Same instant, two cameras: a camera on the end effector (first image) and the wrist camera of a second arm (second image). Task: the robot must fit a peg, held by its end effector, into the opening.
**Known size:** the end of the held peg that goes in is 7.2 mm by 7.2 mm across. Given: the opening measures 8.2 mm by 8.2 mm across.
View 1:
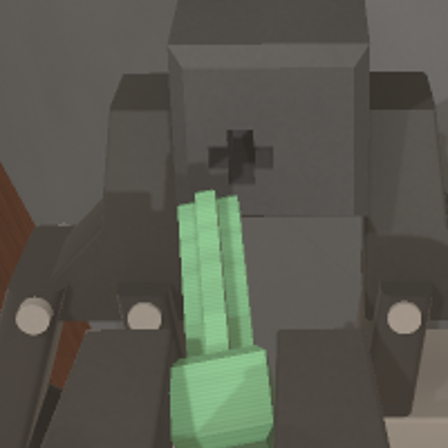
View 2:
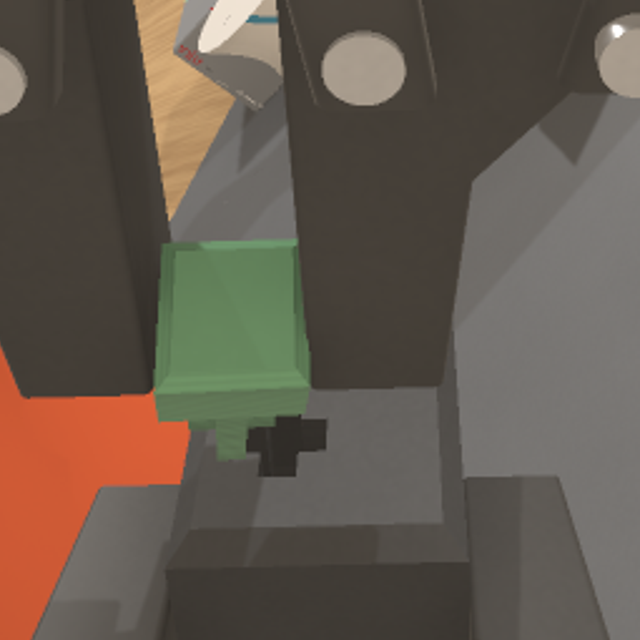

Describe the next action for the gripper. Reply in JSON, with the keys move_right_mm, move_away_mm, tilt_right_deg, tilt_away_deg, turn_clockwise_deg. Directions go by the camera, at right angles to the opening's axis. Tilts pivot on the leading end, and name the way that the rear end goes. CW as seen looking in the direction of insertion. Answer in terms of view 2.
{"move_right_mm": 4.0, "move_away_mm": 1.4, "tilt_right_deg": -3, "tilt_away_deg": 26, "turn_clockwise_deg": 6}

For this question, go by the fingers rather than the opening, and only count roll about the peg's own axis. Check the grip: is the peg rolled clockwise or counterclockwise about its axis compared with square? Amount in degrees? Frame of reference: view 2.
Counterclockwise, 4 deg
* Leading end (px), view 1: [208, 202]
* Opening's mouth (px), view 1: [240, 157]
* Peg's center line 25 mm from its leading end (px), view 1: [228, 442]
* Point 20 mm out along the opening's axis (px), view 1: [229, 282]
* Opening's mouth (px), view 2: [280, 435]
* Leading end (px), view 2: [231, 414]
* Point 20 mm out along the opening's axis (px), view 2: [262, 265]
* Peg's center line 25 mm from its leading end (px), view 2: [233, 314]
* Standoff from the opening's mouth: 5.4 mm
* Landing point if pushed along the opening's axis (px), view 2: [237, 458]
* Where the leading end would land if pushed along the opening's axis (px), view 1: [212, 172]
